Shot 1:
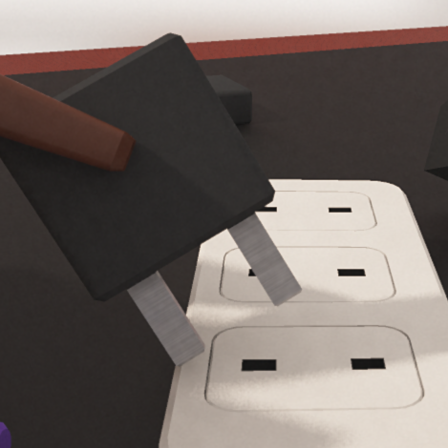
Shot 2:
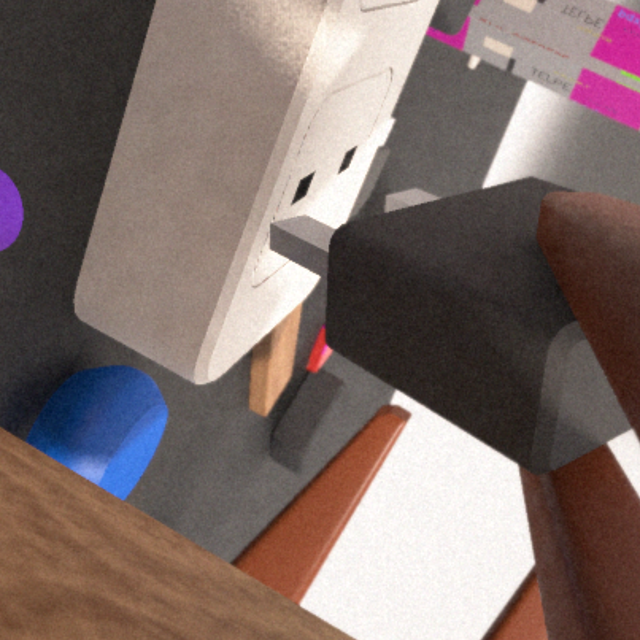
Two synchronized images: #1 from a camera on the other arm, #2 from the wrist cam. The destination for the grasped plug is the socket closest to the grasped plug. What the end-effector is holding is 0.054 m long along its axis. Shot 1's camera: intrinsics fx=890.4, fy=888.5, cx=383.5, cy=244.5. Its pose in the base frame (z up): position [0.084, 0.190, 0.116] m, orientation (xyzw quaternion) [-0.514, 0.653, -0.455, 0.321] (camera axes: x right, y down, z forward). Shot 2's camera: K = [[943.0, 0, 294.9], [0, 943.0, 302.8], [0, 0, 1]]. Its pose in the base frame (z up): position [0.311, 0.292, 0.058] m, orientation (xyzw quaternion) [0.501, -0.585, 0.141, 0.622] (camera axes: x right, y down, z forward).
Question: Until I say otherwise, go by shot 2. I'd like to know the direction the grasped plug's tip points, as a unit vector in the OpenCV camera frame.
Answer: [-0.61, -0.36, 0.71]
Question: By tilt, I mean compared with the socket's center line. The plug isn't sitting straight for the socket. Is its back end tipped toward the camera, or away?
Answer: Toward
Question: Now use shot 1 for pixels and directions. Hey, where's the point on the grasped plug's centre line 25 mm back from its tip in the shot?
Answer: [172, 219]
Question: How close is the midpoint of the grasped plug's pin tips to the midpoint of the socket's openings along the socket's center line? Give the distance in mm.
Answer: 8.4 mm
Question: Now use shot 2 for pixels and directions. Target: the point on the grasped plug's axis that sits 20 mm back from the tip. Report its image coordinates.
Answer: [439, 259]
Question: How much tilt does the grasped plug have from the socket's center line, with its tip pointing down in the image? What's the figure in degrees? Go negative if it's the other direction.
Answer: 2
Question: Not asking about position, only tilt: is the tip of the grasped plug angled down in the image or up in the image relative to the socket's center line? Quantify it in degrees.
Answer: 2° down
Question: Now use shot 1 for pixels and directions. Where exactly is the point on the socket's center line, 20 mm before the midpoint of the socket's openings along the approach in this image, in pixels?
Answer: [316, 274]
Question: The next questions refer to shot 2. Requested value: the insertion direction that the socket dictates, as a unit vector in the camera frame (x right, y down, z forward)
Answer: [-0.87, -0.46, 0.19]
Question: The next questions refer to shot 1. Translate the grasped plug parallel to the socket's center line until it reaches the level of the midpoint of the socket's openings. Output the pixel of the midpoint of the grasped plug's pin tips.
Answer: [241, 364]
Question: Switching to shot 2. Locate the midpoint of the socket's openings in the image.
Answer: [326, 173]
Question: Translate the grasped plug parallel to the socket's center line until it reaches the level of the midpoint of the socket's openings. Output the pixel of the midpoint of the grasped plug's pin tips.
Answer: [295, 191]
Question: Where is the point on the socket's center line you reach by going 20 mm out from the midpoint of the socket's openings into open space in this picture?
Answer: [435, 226]
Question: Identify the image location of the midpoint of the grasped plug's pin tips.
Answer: [344, 216]
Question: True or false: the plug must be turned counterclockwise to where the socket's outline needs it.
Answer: False
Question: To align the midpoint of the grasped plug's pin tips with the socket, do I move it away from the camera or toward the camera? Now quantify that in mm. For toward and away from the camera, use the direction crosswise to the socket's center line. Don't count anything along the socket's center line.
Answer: 13.7 mm away
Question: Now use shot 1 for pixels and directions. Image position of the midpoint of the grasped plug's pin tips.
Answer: [241, 327]
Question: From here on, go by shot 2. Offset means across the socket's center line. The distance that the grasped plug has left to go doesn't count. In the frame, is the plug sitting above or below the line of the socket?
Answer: Below
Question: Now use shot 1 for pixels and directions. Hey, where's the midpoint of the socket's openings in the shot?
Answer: [313, 364]
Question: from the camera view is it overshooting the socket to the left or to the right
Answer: to the left
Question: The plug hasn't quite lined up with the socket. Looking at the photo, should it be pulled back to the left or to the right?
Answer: It should be pulled back to the right.
